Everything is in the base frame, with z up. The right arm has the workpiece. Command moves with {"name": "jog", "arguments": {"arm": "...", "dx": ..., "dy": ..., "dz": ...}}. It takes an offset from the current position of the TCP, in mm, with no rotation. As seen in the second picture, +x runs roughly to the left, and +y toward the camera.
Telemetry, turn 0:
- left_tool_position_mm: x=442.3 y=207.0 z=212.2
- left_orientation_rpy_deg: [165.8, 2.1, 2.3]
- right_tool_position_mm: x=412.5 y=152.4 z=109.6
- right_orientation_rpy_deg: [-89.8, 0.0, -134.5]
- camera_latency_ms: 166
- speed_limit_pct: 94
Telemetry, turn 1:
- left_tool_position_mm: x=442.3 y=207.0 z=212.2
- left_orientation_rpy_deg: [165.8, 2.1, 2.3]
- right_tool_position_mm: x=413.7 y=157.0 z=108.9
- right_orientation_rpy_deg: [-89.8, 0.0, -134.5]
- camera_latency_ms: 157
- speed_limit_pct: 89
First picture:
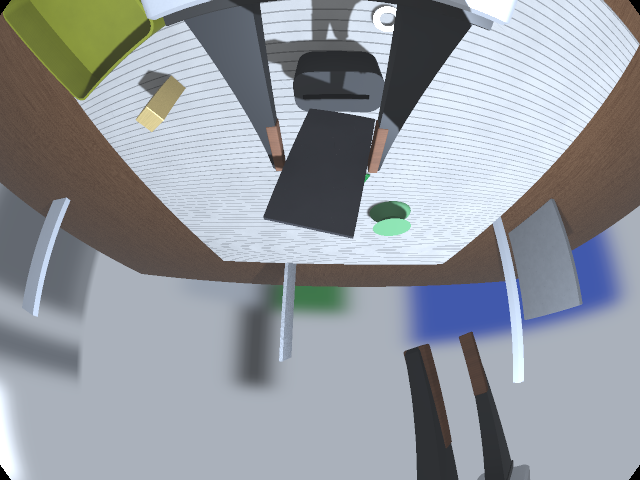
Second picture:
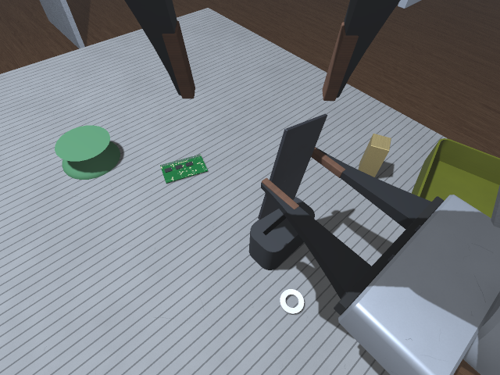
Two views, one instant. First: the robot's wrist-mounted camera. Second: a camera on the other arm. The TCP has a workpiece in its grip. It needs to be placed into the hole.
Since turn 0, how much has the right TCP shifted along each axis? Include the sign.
x=1.2 y=4.6 z=-0.7
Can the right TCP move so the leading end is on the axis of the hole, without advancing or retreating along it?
{"name": "jog", "arguments": {"arm": "right", "dx": -7.1, "dy": 0.9, "dz": 0.0}}
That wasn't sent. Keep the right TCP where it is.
{"name": "jog", "arguments": {"arm": "right", "dx": 0.0, "dy": 0.0, "dz": 0.0}}
